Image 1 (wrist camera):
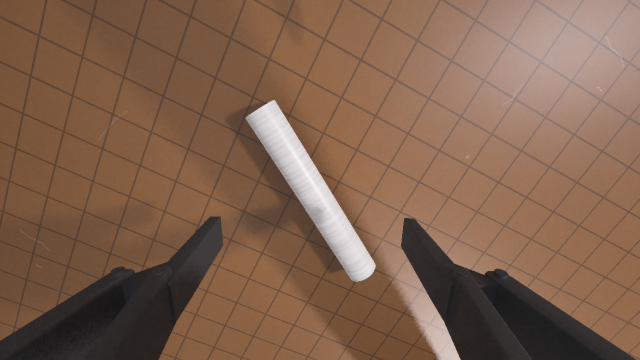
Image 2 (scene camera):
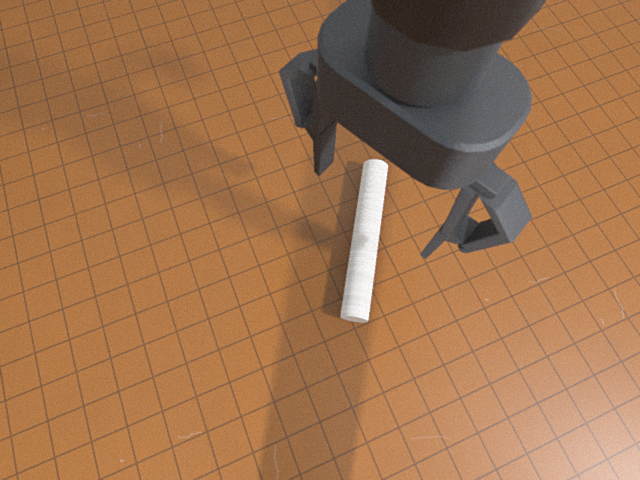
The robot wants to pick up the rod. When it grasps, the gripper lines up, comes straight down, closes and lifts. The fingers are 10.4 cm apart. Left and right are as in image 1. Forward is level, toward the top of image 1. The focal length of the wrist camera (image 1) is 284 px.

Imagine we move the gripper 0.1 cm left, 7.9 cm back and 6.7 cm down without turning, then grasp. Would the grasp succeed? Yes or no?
No
